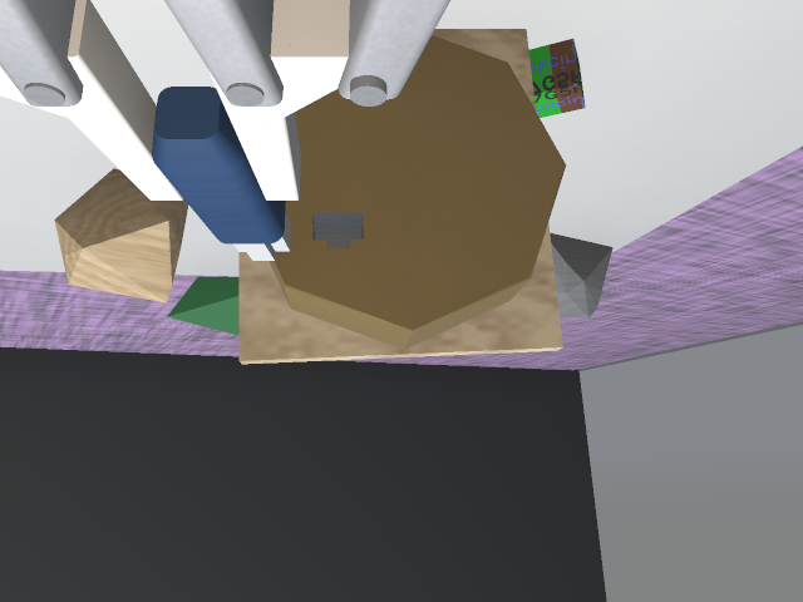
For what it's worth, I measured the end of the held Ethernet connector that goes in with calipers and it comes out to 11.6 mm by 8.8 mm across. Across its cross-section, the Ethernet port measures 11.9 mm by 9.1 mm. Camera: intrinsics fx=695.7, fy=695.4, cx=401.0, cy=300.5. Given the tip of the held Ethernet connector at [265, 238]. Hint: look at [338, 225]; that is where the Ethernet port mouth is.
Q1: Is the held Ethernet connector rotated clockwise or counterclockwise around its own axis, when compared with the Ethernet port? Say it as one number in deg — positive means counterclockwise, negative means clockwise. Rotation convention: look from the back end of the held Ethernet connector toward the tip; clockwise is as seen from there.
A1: -3
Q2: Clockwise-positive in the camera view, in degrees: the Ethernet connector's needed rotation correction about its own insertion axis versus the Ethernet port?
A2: -3°
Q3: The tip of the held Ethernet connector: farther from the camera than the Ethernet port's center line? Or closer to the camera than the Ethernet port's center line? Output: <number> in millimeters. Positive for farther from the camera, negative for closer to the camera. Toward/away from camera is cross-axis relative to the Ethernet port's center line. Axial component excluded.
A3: -2
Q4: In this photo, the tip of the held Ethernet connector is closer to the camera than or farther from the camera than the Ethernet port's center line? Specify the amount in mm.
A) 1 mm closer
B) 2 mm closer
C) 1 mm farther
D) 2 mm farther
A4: B
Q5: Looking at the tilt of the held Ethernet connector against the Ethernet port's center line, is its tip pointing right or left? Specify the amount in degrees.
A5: right, 5°
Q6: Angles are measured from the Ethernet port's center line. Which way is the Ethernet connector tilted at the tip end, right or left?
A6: Right
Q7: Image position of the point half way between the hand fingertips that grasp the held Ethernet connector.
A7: [226, 177]
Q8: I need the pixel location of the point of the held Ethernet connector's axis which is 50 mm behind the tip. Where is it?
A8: [201, 134]
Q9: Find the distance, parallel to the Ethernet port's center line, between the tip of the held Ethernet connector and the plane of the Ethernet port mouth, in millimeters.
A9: 4 mm
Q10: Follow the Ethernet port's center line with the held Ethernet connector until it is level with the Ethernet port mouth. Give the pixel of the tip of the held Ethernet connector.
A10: [267, 243]
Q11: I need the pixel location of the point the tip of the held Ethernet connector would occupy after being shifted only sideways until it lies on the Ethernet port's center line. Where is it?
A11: [338, 219]
